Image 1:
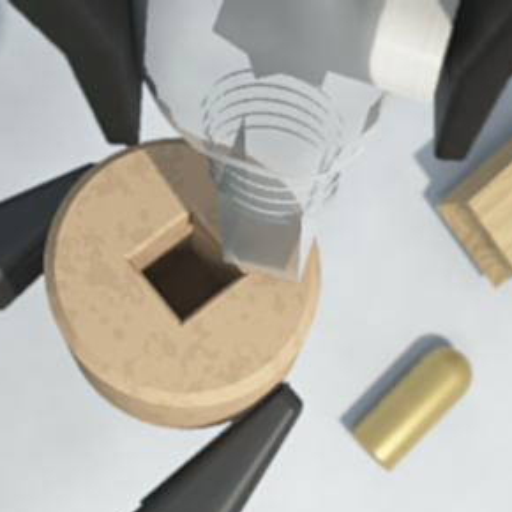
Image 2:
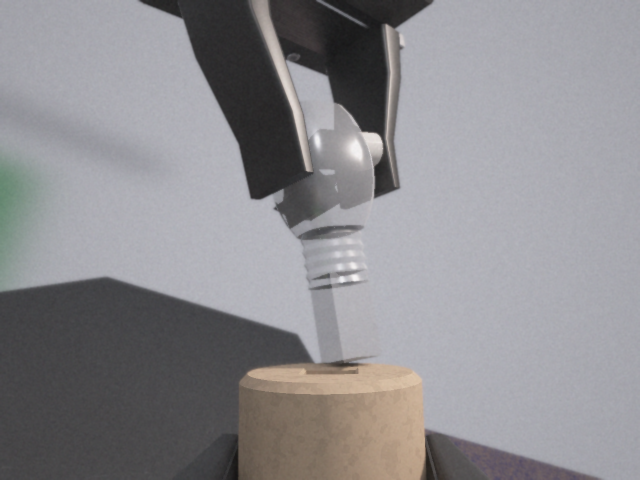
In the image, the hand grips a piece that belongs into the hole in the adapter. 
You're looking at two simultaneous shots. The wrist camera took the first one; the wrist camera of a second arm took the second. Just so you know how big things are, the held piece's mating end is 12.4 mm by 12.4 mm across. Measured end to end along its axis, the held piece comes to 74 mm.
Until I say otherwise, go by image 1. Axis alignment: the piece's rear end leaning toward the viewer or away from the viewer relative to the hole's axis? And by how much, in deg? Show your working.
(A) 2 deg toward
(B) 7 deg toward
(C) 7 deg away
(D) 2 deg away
Tip at [272, 239]
50 mm back along its center line: [273, 52]
If it were straight, that would be at [303, 104]
The difference has a component of 48.7 px away from the viewer
At about 8.28 px/mm, that's 48.7 / 8.28 = 5.9 mm
Its rear end leans asin(5.9 / 50) = 7° that way, so its tip points toward the viewer
Final answer: C

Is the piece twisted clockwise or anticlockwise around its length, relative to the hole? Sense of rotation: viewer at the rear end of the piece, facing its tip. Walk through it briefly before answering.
Across its tip, its midline runs from [237, 228] to [308, 250]
Matched to the hole, that would run from [249, 212] to [296, 266]
So it's rolled about 33° anticlockwise
Final answer: Anticlockwise

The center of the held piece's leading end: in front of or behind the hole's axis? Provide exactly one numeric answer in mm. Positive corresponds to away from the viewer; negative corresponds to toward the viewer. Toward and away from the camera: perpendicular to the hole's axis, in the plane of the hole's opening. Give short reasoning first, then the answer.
Image 1: tip at [272, 239], hole at [186, 264]
Image 2: tip at [351, 359], hole at [329, 370]
Let g be the gap along the axis, d the offset away from image 1's camera, and s the offset to the right in image 1
s ≈ 13.1 mm
In image 1 it looks 4.1 mm out along the axis: 0.28 g + 0.95 d - 0.12 s = 4.1
In image 2 it looks 2.8 mm out along the axis: 0.99 g + 0.09 d + 0.08 s = 2.8
Solving: g = 1.3 mm, d = 5.6 mm
Final answer: 5.6

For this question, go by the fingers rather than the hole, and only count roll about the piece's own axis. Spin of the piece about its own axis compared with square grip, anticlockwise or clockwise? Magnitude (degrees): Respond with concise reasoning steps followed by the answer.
Across its tip, its midline runs from [237, 228] to [308, 250]
Square in the fingers, that would run from [235, 238] to [309, 241]
So it's rolled about 16° clockwise
Final answer: Clockwise, 16 deg

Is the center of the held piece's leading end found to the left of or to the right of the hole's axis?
Right

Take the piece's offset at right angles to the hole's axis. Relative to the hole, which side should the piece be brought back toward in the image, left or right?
Left
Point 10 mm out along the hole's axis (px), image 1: [186, 245]
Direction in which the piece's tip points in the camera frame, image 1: [-0.06, 0.20, 0.98]
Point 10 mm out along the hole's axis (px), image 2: [328, 329]
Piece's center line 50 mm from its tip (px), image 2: [323, 188]
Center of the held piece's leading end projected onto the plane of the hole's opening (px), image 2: [351, 364]
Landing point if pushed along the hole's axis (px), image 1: [272, 242]

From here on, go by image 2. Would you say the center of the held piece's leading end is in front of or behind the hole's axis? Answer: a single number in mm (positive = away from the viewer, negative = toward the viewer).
13.1
